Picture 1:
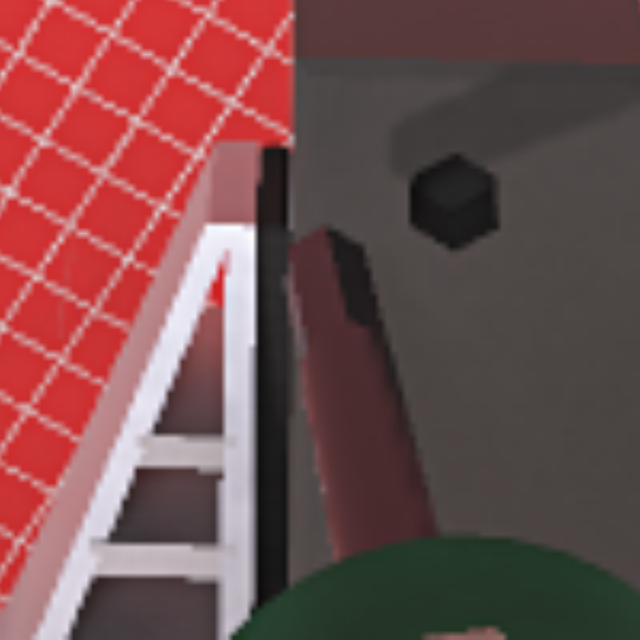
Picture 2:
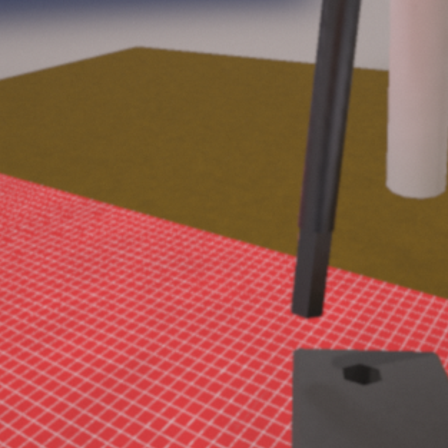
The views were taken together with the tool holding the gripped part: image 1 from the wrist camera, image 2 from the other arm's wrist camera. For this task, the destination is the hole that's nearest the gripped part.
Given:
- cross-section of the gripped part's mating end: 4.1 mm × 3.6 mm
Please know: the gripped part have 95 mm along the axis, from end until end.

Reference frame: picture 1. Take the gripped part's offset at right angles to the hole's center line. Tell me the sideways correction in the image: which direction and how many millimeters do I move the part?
Right, 6.5 mm
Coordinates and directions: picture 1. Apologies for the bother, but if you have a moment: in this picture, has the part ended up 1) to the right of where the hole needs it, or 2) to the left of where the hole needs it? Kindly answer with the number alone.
2
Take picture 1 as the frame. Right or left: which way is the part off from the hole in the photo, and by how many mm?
Left, 6.5 mm
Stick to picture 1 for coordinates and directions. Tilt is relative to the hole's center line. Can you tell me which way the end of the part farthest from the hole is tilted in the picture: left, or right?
Right
